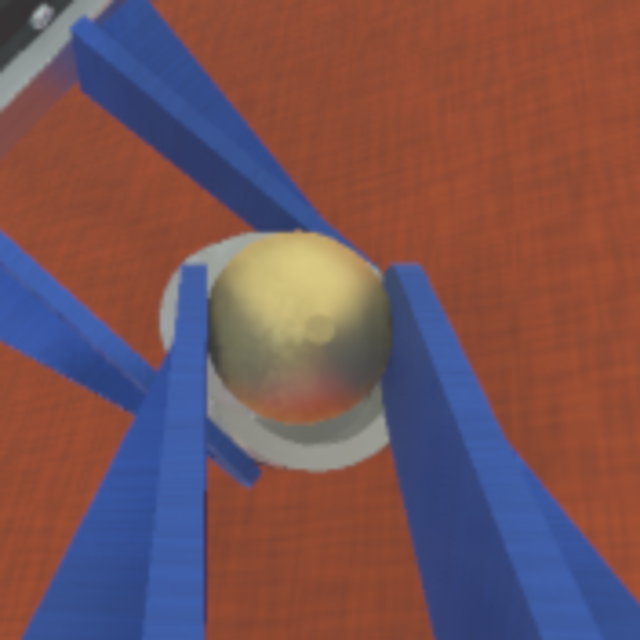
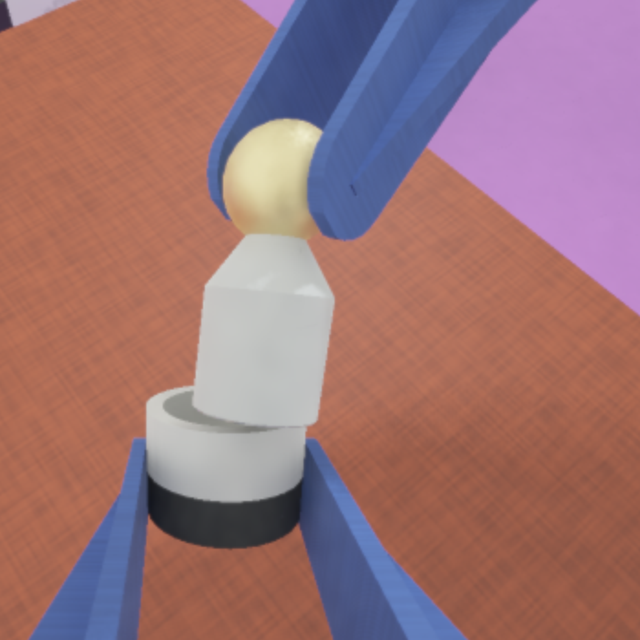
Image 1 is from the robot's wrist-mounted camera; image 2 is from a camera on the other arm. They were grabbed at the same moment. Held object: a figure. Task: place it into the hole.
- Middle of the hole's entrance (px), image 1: [312, 353]
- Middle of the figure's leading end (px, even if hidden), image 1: [237, 319]
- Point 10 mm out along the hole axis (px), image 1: [326, 348]
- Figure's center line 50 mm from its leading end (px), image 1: [303, 327]
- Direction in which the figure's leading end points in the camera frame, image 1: [-0.10, 0.16, 0.98]
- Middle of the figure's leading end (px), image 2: [253, 412]
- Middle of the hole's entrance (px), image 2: [225, 405]
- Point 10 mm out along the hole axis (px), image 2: [226, 364]
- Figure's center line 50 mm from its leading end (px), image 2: [284, 167]
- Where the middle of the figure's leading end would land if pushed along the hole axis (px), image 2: [253, 424]
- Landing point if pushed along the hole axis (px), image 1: [234, 321]
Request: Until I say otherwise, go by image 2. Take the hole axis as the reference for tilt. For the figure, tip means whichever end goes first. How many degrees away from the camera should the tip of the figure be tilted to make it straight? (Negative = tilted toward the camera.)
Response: 5.9°
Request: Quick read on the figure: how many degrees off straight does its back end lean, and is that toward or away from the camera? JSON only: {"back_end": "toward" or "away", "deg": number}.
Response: {"back_end": "away", "deg": 5.9}
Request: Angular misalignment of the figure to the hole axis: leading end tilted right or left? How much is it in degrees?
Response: Left, 4.9 deg
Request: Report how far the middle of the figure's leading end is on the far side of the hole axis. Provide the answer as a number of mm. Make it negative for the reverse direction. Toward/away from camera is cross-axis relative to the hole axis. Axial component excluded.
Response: -13.0
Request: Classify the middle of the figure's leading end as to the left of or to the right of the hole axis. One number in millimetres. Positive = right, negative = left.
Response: 6.4
